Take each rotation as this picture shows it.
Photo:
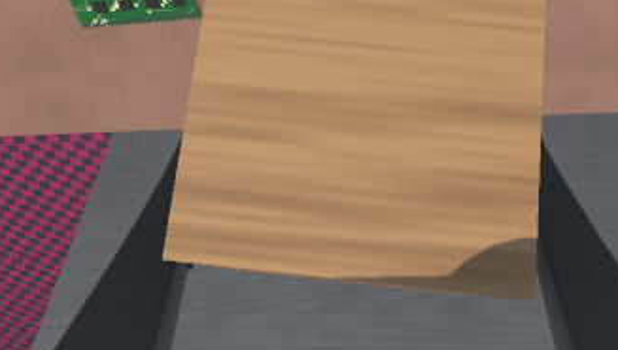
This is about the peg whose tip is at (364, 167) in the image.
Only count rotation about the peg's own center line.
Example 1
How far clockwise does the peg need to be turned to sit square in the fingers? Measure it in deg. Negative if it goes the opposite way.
-7
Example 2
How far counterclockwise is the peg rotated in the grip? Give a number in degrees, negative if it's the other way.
-7
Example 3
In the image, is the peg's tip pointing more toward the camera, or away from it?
Away
